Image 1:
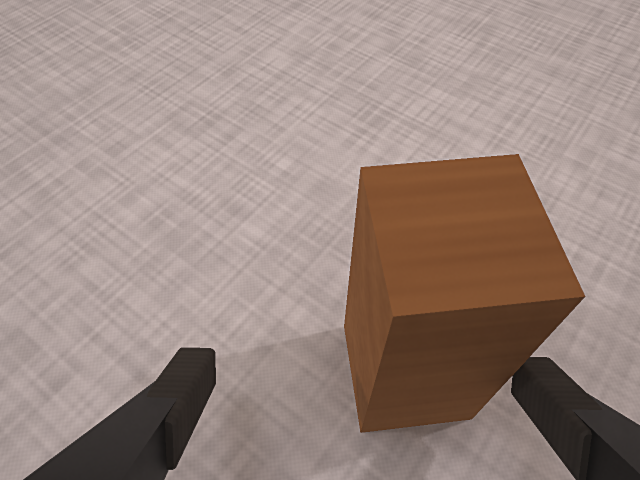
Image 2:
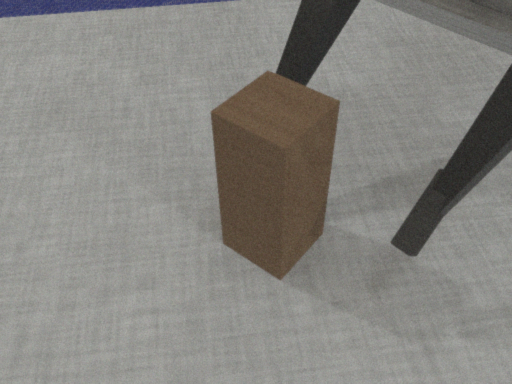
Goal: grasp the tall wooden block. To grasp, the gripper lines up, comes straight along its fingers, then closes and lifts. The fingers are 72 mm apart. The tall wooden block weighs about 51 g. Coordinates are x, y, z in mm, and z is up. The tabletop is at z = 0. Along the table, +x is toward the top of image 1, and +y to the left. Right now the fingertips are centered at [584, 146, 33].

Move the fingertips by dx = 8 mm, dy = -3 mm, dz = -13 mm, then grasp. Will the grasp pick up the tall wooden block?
Yes
